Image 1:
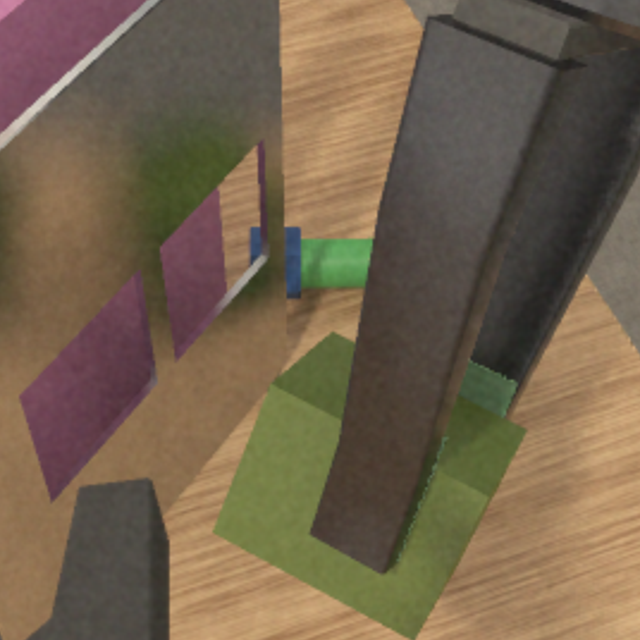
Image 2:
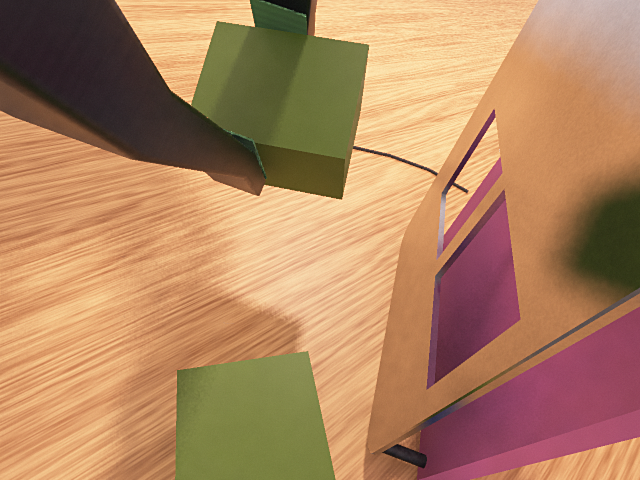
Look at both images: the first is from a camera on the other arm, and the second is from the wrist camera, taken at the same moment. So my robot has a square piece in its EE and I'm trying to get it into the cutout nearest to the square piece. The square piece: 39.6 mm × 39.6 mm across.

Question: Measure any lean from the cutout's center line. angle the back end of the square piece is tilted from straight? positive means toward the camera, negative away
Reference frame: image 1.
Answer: -9°
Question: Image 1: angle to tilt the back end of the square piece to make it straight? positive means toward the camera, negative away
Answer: +9°
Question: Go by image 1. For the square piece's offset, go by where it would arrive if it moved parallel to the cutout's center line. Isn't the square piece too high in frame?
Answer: Yes
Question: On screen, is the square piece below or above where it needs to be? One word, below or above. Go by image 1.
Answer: above
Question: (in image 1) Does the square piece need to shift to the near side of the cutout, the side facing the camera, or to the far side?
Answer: far
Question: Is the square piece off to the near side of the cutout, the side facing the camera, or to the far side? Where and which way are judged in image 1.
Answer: near
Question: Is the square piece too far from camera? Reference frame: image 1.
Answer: No
